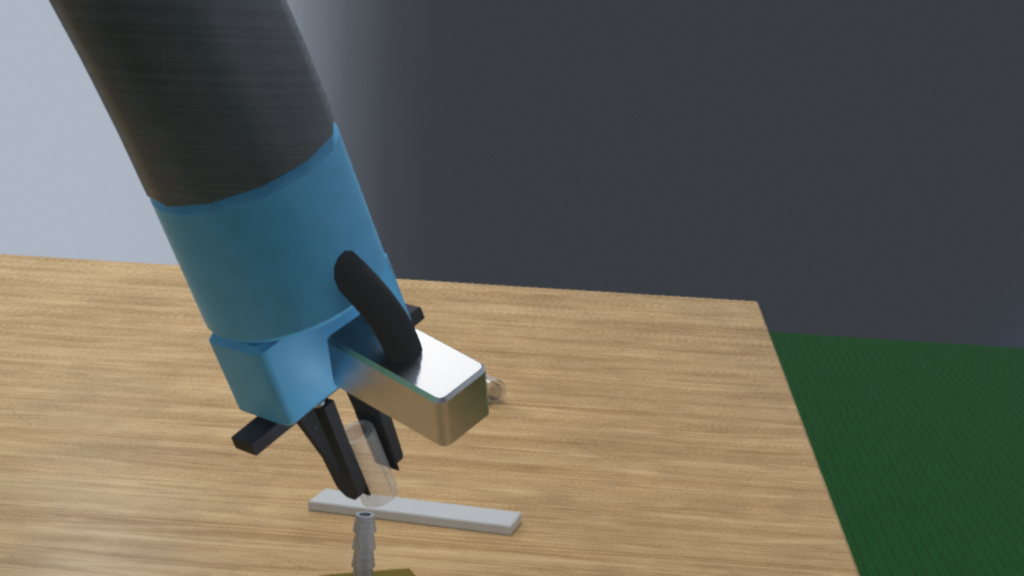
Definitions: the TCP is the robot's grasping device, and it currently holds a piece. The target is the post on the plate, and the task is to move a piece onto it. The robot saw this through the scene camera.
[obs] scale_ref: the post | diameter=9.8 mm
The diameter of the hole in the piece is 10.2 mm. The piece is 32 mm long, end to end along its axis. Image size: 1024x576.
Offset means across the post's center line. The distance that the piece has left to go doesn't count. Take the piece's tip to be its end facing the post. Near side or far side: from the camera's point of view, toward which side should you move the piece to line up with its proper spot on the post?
Far side
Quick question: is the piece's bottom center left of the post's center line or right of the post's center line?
right
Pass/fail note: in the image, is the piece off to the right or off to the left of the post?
Off to the right
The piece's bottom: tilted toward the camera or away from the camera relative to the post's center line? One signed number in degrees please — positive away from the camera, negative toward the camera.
+20
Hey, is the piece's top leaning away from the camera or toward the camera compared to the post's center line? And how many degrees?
20° toward
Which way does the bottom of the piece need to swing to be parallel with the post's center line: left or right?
left
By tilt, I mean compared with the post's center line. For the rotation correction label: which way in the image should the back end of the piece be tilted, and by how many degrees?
Right, 20°
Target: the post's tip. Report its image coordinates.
[365, 514]
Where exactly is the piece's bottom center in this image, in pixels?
[380, 495]
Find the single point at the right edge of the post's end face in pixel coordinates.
[374, 514]
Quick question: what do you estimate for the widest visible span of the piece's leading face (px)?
39
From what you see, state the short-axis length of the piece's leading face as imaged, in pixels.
22
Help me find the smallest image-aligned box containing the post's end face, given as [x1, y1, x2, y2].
[355, 511, 374, 517]
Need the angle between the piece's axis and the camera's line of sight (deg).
56
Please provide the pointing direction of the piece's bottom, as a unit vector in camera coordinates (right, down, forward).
[0.27, 0.83, 0.49]
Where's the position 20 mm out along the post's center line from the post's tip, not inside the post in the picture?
[366, 466]
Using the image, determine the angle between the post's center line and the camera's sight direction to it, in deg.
72
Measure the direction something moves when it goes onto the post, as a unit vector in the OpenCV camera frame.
[-0.05, 0.98, 0.17]
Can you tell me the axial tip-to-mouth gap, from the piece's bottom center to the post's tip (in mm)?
10.3
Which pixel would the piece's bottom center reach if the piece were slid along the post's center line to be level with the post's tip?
[379, 519]
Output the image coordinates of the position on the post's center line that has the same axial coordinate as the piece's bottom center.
[365, 490]
